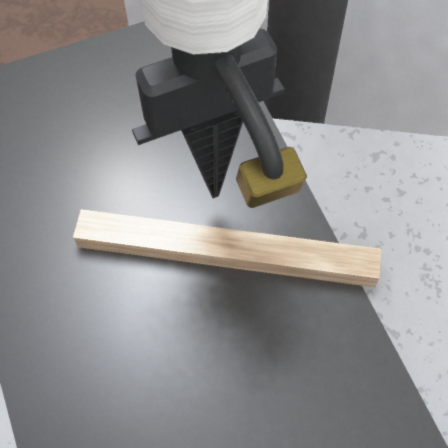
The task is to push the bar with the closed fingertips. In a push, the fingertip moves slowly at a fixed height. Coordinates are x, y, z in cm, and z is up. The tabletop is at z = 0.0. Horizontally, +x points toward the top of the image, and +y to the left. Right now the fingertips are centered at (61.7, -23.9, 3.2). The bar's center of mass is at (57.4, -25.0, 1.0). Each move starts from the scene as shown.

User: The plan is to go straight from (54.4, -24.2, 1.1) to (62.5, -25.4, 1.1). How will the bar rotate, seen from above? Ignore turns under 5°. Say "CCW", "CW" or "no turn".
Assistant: CW

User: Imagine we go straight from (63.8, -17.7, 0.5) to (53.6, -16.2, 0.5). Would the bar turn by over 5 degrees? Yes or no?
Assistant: Yes

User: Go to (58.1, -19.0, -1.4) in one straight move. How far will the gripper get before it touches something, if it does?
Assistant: About 3.6 cm

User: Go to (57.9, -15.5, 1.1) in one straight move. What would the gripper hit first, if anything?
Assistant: The bar

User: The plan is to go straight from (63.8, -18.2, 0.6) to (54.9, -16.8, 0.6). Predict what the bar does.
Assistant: It slides, and turns counterclockwise by about 20° (seen from above).
